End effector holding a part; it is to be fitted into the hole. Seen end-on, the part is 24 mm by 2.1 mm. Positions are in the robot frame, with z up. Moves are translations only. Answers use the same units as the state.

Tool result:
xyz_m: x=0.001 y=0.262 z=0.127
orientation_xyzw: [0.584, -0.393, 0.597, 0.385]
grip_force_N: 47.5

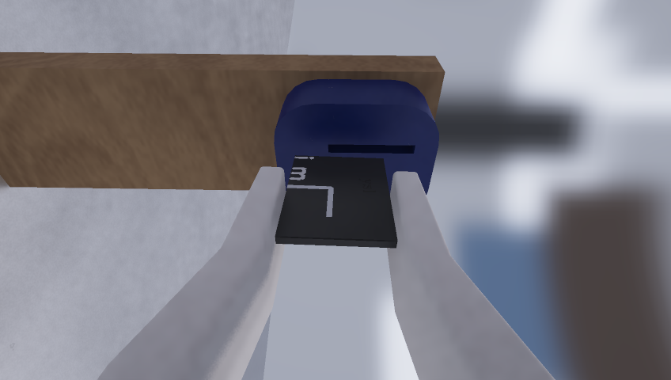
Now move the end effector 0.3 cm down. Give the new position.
x=0.001 y=0.262 z=0.124
